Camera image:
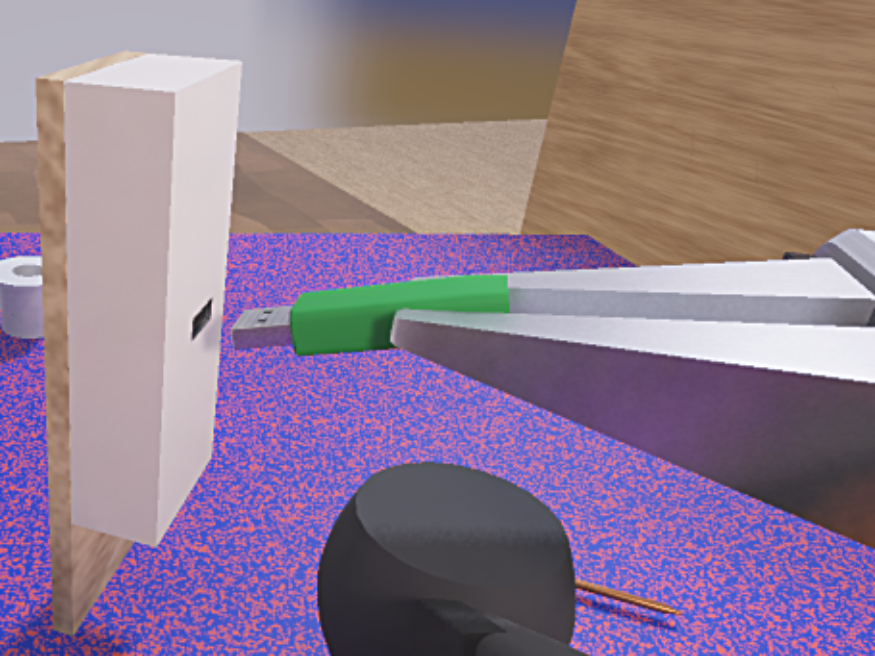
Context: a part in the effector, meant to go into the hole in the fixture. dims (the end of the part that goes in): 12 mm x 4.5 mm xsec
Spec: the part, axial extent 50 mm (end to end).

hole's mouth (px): (202, 319)
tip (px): (239, 329)
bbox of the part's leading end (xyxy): [229, 309, 248, 350]
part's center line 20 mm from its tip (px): (339, 320)
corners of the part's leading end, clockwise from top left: (244, 309), (248, 330), (233, 350), (229, 328)
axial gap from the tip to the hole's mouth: 0.79 cm
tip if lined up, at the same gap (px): (239, 326)
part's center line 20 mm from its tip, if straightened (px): (338, 348)
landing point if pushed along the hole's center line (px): (201, 322)
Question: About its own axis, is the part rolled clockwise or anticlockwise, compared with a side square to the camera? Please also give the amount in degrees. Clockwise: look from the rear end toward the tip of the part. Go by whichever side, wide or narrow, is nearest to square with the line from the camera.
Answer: anticlockwise, 18 deg
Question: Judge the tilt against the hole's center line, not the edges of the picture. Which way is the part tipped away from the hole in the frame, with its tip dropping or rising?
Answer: dropping
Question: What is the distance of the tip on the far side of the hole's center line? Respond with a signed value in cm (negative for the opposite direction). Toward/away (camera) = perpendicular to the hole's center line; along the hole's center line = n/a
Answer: 0.04
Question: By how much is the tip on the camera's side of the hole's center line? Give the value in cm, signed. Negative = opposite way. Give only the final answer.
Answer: -0.04
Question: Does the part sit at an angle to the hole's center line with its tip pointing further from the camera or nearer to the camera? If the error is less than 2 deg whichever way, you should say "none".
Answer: further
